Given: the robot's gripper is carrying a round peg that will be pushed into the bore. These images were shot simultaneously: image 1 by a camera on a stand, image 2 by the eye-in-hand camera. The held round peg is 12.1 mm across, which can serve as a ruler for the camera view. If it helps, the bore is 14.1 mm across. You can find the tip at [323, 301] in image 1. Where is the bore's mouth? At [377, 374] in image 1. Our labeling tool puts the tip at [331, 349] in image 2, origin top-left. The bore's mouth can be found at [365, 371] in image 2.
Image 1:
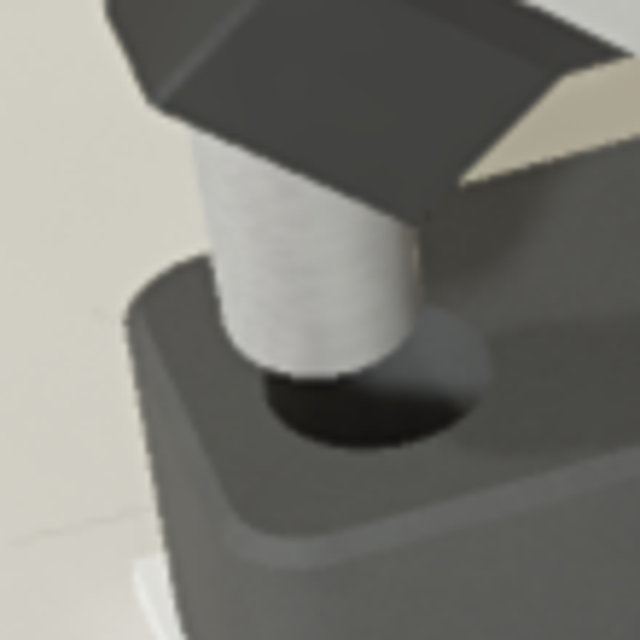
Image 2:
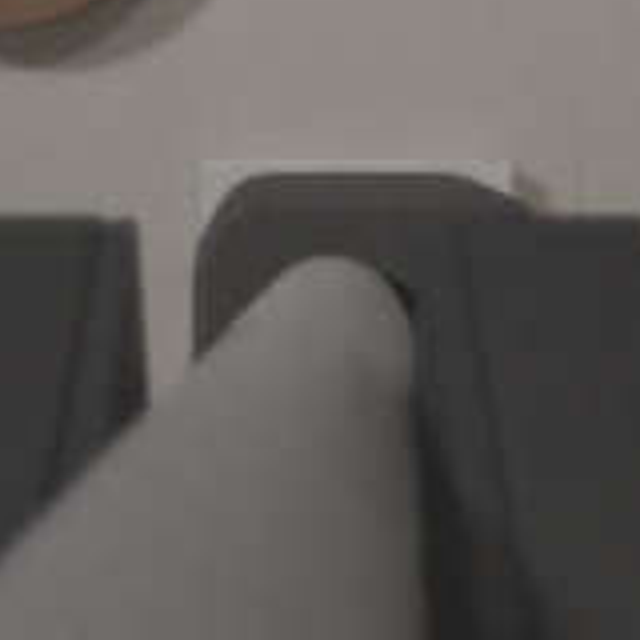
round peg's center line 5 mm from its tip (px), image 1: [313, 245]
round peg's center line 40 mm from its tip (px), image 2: [266, 523]
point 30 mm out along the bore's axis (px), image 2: [405, 500]
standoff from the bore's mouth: 9 mm
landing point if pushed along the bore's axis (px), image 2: [326, 324]
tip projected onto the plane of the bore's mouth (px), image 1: [341, 418]

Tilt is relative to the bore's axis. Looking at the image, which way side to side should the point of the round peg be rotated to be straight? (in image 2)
Left

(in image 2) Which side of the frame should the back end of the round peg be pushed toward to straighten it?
Right

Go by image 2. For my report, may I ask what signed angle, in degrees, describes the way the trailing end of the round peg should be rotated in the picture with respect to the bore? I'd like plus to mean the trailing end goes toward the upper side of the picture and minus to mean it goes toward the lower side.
-2.1°

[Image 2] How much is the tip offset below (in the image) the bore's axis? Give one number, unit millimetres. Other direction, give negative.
-3

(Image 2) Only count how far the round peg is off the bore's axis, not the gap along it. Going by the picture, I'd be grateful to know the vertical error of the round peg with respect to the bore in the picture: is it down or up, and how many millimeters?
Up, 3 mm

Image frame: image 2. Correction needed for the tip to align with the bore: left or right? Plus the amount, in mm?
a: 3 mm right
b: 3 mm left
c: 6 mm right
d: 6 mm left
a

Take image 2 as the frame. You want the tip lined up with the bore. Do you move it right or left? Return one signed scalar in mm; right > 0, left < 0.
3
